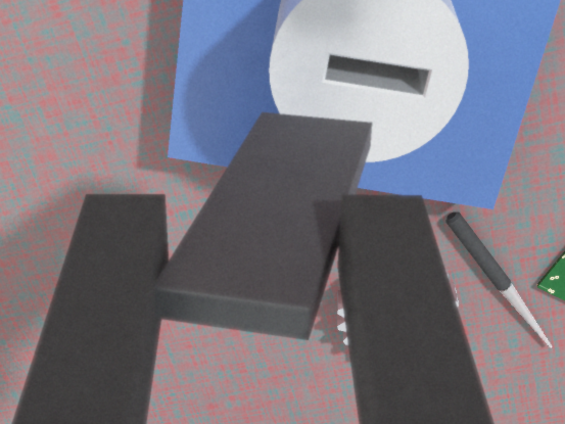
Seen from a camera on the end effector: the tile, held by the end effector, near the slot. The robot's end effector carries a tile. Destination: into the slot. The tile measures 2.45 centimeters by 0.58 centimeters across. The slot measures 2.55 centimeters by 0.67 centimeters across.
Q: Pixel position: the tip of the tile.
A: (316, 129)
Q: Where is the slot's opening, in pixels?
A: (376, 76)
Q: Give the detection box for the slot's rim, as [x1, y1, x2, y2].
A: [324, 55, 429, 96]
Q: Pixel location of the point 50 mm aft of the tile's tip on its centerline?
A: (266, 235)
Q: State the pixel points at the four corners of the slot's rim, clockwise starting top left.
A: (329, 55), (429, 71), (423, 96), (324, 80)
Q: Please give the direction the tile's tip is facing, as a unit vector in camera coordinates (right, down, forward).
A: [0.24, -0.49, 0.84]
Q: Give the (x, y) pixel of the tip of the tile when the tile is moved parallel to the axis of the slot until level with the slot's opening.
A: (318, 69)
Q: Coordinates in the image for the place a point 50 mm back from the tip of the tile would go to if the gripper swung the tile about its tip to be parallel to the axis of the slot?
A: (310, 245)
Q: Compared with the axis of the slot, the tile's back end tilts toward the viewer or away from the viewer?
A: toward
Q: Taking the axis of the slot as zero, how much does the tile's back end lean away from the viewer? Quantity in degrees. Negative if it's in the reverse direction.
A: -2.2
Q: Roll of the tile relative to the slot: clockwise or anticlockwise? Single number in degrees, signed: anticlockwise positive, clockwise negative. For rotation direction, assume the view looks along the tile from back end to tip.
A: 7.8
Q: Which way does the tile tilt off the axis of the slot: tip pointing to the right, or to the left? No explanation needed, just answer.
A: right
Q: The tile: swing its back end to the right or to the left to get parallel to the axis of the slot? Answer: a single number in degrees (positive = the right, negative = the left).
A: 8.9
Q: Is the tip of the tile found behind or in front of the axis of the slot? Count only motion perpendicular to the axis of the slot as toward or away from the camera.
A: in front
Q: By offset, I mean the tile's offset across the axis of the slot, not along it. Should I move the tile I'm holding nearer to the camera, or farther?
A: I should move it farther.
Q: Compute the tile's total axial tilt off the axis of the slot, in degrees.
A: 9.1 deg
